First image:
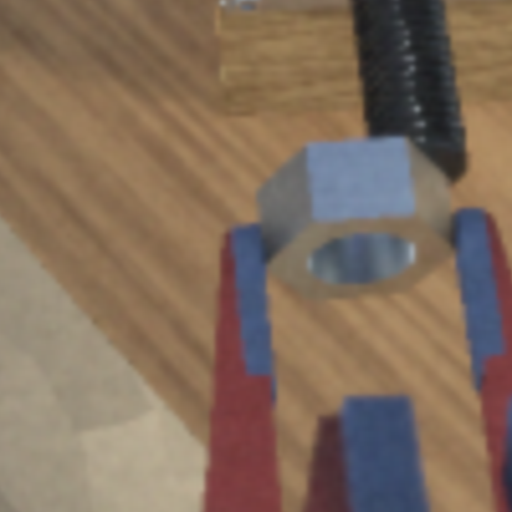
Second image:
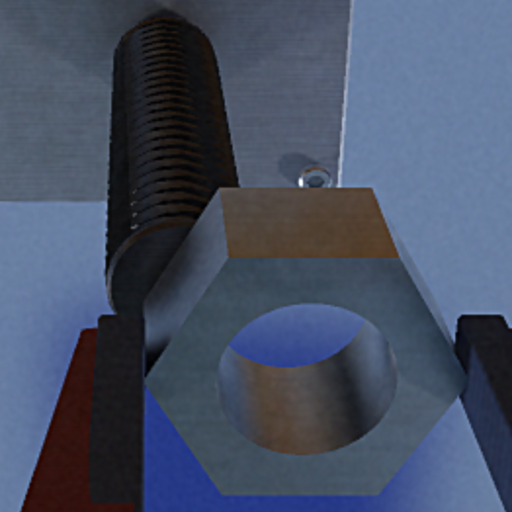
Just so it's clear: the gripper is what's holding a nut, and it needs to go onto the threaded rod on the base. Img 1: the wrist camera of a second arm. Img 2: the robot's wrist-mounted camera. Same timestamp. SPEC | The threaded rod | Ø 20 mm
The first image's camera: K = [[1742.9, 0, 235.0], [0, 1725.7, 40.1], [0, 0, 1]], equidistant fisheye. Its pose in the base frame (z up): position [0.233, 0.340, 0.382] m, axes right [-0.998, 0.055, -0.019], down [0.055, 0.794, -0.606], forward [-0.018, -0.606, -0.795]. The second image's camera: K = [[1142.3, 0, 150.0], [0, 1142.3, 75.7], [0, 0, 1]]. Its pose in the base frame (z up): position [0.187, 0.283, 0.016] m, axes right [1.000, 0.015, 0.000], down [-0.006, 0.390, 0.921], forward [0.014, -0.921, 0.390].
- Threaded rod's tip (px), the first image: (420, 171)
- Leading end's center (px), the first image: (351, 182)
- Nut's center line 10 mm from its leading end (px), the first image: (357, 227)
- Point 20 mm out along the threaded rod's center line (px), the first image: (432, 259)
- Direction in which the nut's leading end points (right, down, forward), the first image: [-0.07, -0.81, 0.58]
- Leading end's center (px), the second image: (289, 299)
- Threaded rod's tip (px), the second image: (180, 288)
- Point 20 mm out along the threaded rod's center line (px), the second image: (187, 388)
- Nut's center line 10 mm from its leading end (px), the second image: (299, 345)
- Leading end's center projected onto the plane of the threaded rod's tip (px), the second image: (287, 290)
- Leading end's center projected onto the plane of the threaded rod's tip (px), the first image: (350, 174)
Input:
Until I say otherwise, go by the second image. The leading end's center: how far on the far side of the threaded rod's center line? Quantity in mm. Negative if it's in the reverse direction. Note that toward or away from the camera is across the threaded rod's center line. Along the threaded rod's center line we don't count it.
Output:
2.6
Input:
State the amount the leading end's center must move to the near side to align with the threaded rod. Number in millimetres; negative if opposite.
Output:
2.6
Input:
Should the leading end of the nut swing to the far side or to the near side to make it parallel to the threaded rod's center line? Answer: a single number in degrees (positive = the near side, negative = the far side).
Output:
1.8
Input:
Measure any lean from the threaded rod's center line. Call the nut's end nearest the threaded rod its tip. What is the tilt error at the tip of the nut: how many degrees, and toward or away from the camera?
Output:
1.8° away from the camera
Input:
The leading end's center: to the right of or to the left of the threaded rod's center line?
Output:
Right
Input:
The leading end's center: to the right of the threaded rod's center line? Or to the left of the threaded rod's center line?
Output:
Right
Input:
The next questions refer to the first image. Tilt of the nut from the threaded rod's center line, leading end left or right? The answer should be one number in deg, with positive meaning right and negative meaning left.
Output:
-0.6
